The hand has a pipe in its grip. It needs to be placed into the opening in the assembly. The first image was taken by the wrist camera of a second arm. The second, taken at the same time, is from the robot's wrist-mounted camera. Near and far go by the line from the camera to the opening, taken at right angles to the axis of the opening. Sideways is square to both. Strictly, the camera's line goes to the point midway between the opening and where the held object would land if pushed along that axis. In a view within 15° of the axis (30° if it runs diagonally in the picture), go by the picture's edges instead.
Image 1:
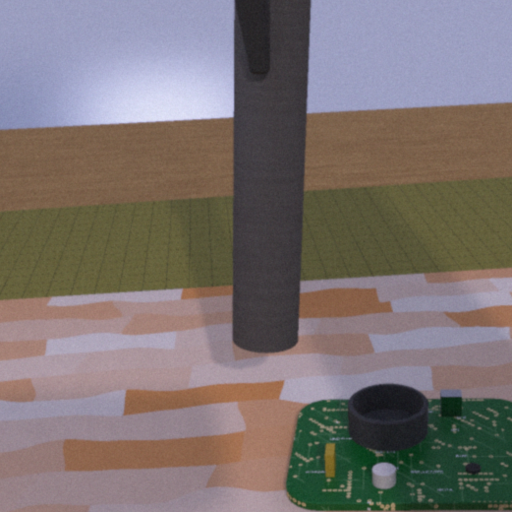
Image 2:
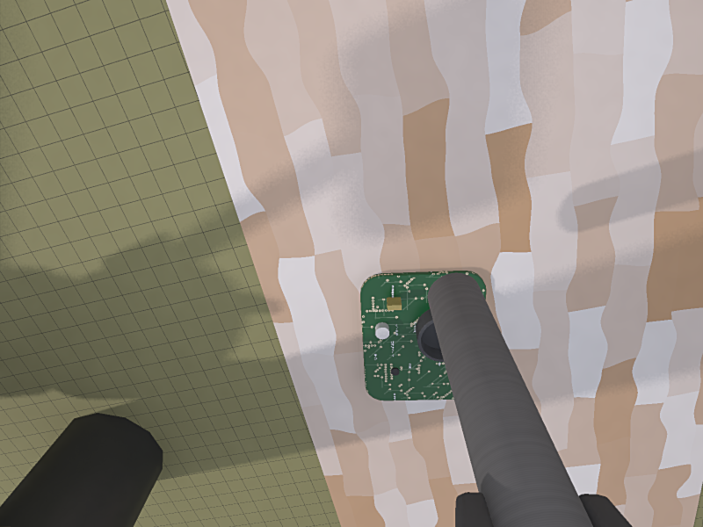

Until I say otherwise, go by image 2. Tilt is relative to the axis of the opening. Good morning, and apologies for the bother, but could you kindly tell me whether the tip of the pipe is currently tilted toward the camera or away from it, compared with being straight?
Toward
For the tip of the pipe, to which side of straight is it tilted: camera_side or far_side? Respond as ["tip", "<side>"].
["tip", "camera_side"]
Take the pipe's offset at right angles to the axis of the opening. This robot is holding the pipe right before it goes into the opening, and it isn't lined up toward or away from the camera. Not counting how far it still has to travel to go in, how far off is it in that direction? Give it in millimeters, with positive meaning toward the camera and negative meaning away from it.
+40.1 mm
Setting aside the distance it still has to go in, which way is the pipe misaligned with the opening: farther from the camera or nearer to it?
Nearer
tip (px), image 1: (265, 339)
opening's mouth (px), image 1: (387, 402)
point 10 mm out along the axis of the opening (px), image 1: (387, 377)
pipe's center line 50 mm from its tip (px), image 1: (268, 195)
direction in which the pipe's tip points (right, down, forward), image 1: [-0.07, 0.91, 0.40]
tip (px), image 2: (453, 295)
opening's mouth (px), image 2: (445, 340)
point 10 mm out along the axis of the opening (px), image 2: (448, 351)
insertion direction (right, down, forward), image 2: [0.03, -0.43, 0.90]
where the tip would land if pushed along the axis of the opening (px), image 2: (443, 269)
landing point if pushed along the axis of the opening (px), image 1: (270, 406)
